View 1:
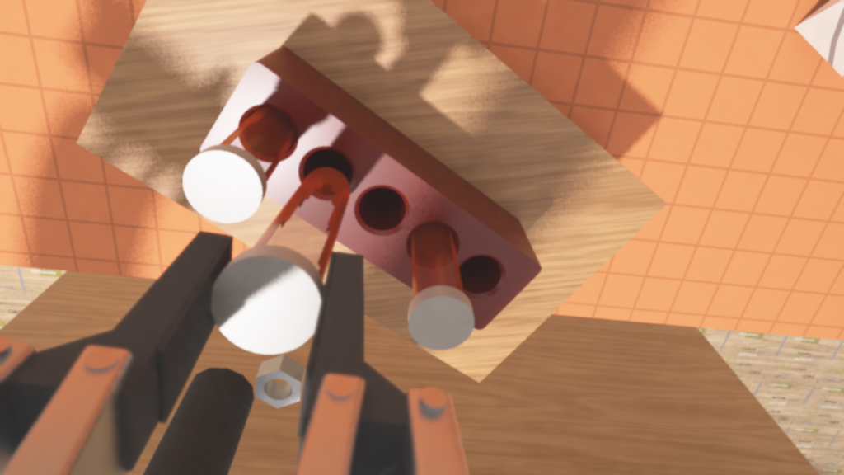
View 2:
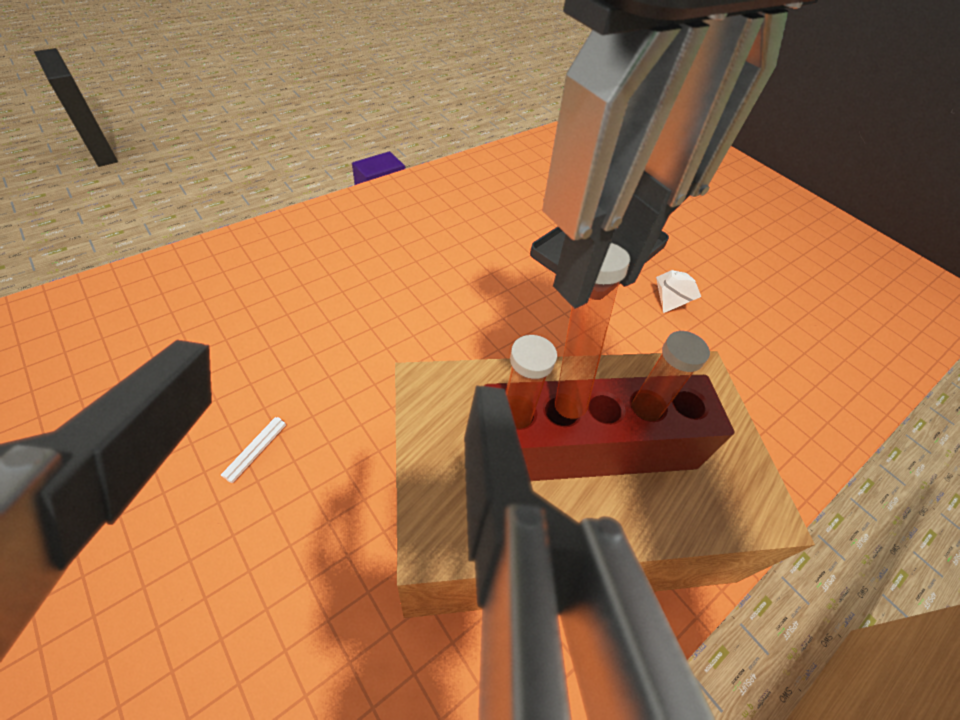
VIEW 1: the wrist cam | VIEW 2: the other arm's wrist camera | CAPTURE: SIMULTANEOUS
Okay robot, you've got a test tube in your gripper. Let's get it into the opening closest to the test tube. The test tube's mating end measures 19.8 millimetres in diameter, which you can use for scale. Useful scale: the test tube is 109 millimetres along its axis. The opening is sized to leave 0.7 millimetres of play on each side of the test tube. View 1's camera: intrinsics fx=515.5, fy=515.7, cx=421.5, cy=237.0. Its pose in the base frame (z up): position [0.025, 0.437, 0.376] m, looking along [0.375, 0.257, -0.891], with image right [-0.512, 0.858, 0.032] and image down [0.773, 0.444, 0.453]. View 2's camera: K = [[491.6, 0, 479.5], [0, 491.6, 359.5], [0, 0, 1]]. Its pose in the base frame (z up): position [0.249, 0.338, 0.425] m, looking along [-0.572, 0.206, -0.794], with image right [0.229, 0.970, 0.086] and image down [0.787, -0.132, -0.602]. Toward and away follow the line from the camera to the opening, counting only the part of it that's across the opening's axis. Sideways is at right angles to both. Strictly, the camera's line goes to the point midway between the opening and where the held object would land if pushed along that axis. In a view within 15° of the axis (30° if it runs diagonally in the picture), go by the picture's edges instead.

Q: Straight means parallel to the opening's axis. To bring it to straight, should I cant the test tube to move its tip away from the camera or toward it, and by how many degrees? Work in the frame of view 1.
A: Tip toward the camera, 8°

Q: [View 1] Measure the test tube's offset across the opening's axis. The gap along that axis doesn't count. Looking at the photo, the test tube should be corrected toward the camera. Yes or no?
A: Yes

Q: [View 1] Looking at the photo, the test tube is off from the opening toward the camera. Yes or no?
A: No
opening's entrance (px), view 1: (327, 174)
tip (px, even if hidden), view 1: (326, 190)
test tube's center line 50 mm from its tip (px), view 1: (308, 225)
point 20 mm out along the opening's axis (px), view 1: (320, 191)
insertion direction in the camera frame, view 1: [-0.03, -0.45, 0.89]
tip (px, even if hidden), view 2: (570, 406)
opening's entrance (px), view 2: (562, 409)
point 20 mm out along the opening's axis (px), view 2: (569, 392)
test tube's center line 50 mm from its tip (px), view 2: (583, 348)
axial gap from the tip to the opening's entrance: 8.5 mm
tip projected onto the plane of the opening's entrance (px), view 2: (567, 413)
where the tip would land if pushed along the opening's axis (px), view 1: (329, 183)

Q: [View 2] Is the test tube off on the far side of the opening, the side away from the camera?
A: No
